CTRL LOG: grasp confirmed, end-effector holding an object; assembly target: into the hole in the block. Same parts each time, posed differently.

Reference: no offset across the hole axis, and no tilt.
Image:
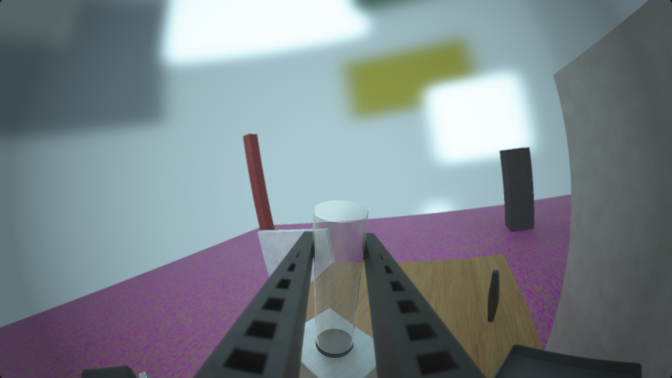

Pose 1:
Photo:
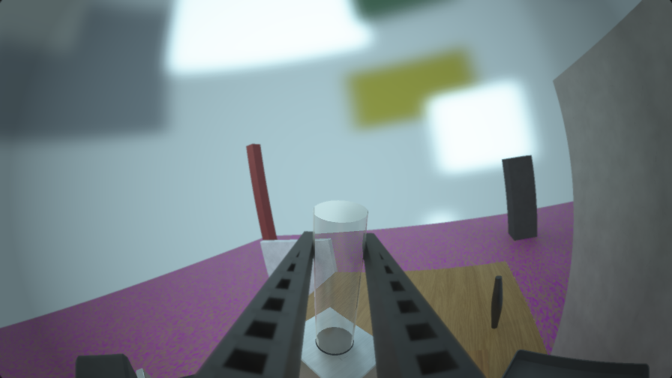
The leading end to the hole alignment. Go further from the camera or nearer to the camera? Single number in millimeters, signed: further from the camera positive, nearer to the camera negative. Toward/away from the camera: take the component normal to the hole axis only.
0.0
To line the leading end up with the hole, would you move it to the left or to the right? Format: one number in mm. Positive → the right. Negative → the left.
0.0
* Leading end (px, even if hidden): x=334, y=339
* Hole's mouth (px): x=334, y=340

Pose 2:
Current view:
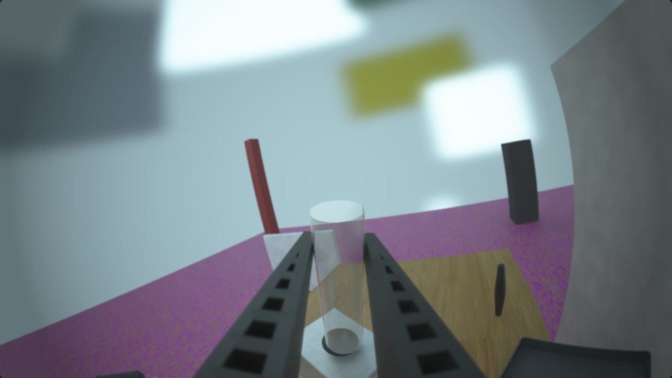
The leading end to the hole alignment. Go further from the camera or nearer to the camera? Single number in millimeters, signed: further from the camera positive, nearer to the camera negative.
2.3
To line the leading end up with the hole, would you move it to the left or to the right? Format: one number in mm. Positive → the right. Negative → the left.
-2.2
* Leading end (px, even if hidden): x=344, y=340
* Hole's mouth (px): x=340, y=341

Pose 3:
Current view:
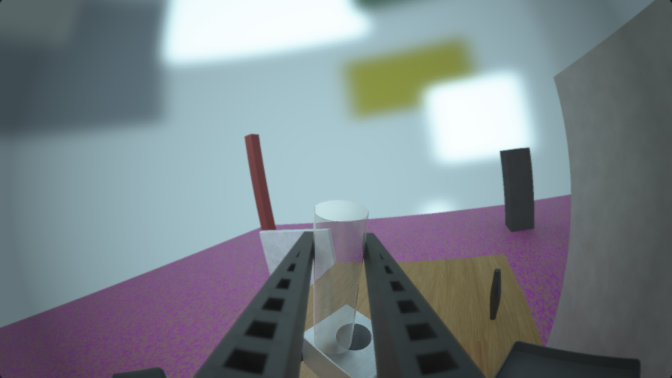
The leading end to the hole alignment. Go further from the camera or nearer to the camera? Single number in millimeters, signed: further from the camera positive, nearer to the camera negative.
9.2
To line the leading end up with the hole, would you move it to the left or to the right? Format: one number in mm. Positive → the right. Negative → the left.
11.4
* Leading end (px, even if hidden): x=332, y=341
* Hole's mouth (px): x=353, y=336

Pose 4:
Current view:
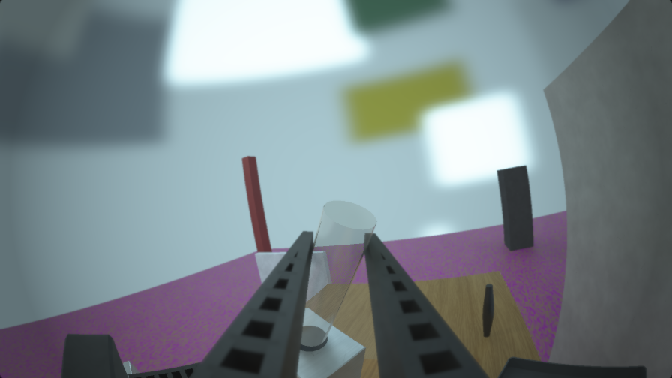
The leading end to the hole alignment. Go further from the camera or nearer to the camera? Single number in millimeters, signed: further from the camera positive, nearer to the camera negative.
0.2
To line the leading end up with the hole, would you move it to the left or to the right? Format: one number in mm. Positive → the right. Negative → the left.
0.0
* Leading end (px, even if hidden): x=308, y=332
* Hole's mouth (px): x=309, y=337

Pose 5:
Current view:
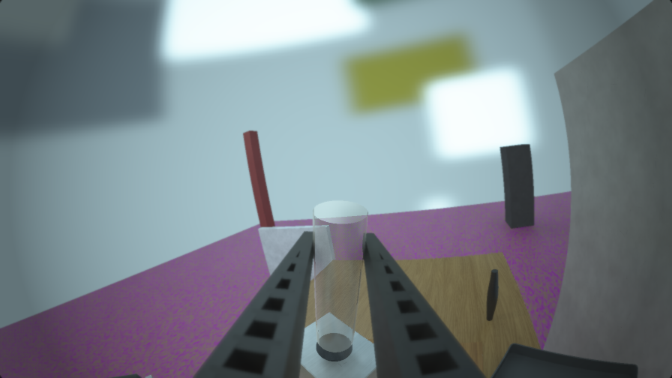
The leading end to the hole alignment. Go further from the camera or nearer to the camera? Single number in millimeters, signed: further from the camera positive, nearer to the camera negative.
0.0
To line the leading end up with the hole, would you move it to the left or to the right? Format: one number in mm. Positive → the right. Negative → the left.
-0.2
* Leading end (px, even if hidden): x=335, y=338
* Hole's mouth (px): x=334, y=346
